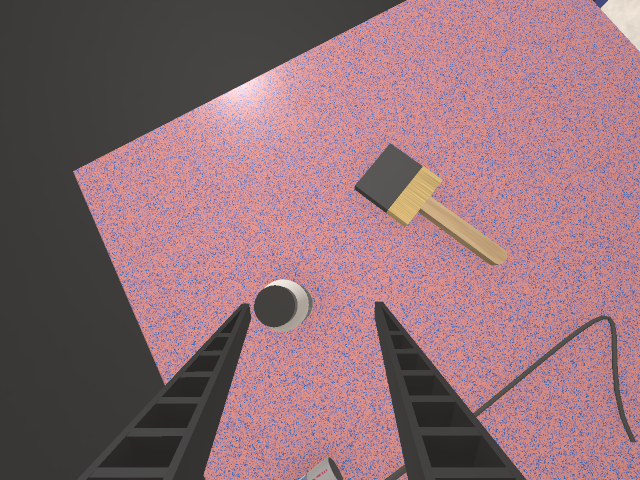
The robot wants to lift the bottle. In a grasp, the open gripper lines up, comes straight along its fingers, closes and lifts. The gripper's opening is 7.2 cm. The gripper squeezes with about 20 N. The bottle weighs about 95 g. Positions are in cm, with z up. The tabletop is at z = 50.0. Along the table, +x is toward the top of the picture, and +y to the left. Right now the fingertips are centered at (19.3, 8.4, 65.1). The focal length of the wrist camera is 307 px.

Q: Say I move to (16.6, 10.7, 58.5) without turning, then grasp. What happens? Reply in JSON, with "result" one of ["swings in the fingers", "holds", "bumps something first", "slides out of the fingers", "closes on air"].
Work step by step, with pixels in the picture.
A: Open fingertips: (241, 342) and (333, 341)
Their height above the table: 8.5 cm
Way in: clear.
Between the pads: nothing. They close 0.7 cm short of it.
Answer: {"result": "closes on air"}
